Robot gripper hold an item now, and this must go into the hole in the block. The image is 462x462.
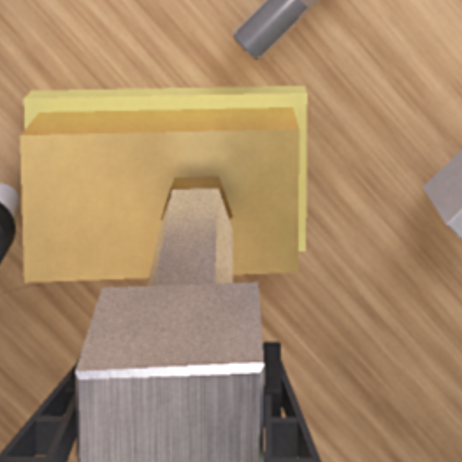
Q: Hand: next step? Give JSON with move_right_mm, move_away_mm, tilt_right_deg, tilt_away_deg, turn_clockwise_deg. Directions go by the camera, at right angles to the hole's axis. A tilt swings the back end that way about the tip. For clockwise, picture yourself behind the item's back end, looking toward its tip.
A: {"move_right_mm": 0.0, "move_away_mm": 0.0, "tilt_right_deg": 0, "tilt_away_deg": 1, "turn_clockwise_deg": 0}
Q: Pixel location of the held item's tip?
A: (195, 219)
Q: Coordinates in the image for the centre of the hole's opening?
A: (196, 206)
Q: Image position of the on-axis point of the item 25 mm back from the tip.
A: (191, 259)
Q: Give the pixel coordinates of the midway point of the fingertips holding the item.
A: (183, 357)
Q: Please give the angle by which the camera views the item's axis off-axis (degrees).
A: 29
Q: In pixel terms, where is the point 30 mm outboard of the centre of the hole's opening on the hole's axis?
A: (192, 253)
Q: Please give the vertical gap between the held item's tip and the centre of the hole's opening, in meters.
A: 0.009
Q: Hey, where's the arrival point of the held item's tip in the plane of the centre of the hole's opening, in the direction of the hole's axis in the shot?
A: (196, 206)
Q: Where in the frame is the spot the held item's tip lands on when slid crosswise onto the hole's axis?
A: (195, 219)
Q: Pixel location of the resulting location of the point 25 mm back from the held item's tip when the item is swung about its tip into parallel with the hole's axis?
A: (191, 260)
